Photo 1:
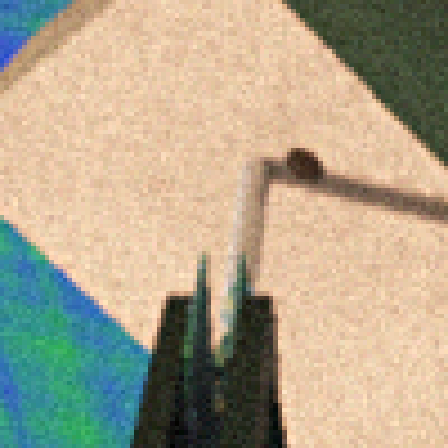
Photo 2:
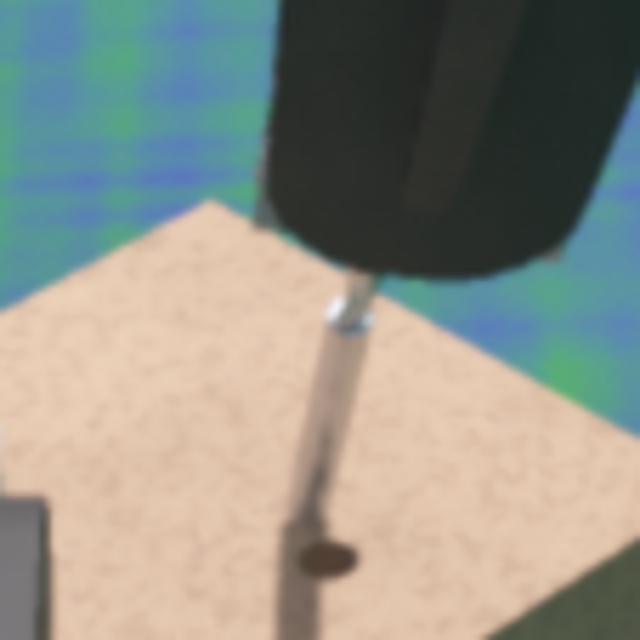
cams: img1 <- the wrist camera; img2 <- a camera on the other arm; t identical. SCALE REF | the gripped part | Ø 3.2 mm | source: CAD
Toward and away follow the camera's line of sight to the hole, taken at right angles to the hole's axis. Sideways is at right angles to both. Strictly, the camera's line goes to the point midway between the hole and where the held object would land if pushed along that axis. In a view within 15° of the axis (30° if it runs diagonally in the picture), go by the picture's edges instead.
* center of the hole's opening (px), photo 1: (304, 164)
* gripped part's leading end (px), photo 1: (257, 170)
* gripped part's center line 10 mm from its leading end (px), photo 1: (250, 221)
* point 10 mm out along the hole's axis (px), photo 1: (264, 225)
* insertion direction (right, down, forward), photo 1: [0.34, -0.65, 0.68]
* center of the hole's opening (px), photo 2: (329, 560)
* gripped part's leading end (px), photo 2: (307, 507)
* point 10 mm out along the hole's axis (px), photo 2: (323, 443)
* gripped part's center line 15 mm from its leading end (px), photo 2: (334, 389)
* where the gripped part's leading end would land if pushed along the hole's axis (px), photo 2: (307, 514)
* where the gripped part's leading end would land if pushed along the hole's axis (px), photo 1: (259, 166)

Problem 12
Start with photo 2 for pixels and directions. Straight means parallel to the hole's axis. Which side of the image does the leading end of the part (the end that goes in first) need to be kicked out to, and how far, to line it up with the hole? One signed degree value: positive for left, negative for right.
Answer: -9°

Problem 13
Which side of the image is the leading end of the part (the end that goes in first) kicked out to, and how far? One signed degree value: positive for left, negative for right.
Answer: 9°

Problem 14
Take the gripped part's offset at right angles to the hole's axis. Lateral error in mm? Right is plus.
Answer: -1.3 mm

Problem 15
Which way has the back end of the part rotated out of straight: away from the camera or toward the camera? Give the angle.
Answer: Toward the camera, 22°

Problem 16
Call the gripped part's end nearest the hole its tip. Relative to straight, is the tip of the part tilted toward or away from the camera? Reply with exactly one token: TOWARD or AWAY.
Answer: AWAY

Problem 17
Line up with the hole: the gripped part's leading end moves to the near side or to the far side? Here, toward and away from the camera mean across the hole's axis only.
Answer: near side

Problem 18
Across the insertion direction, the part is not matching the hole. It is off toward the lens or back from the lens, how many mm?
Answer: Back from the lens, 5.3 mm.

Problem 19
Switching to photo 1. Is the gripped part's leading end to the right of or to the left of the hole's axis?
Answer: left
